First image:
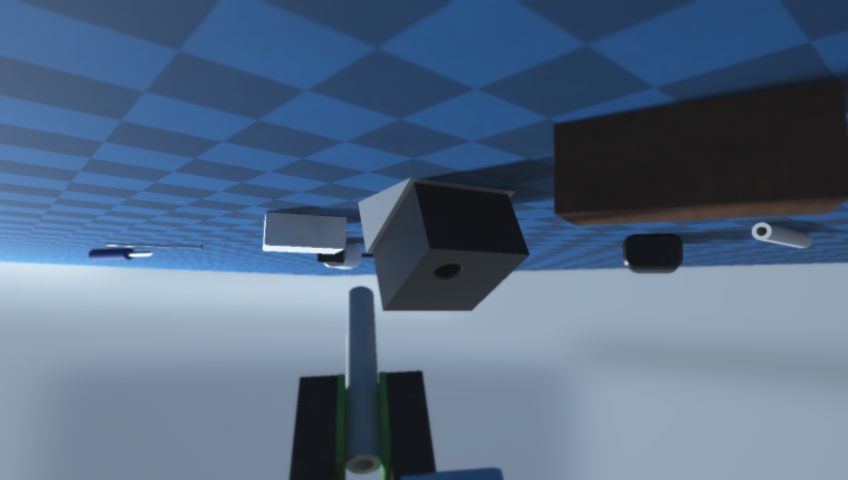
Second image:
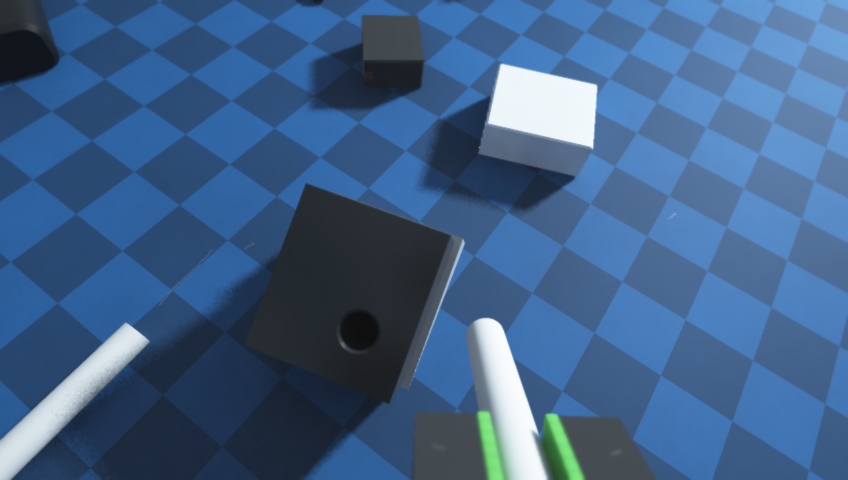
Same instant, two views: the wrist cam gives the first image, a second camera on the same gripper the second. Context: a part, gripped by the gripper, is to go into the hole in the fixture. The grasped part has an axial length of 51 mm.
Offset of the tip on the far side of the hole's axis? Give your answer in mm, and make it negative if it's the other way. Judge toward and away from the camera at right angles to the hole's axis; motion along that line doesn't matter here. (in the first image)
-3.4

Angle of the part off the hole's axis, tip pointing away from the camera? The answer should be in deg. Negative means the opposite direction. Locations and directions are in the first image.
21

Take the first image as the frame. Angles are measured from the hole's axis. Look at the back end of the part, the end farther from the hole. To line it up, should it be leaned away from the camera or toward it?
Away
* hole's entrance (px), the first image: (447, 272)
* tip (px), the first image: (360, 296)
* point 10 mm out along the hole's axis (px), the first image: (455, 301)
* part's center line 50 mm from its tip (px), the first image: (363, 459)
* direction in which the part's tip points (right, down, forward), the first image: [-0.11, -0.59, 0.80]
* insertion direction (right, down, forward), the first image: [-0.19, -0.83, 0.52]
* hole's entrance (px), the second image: (358, 331)
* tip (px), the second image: (484, 335)
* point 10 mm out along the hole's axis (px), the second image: (346, 337)
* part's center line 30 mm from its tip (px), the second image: (509, 432)
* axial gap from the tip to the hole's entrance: 3.8 mm
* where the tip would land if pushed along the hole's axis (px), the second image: (484, 333)
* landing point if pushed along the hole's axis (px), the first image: (358, 284)

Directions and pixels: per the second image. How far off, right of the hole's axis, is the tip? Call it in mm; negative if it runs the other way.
26.9

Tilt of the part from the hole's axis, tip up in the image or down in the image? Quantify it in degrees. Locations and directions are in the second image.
up, 21 degrees

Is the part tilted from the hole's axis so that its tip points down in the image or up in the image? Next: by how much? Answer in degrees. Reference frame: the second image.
up, 21 degrees
